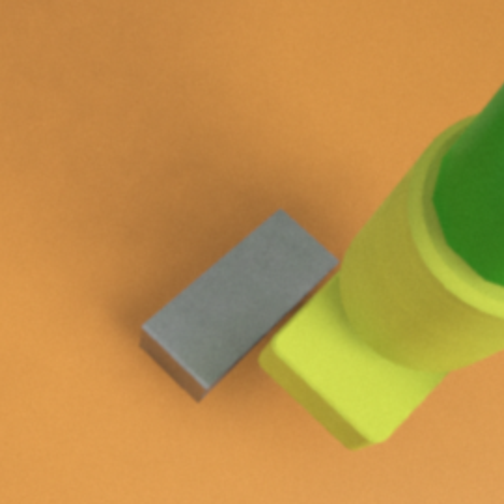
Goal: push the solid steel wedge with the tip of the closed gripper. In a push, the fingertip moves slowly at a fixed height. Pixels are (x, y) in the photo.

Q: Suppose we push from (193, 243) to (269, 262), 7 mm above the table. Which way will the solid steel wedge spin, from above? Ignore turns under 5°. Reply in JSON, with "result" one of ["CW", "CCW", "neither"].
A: {"result": "CW"}
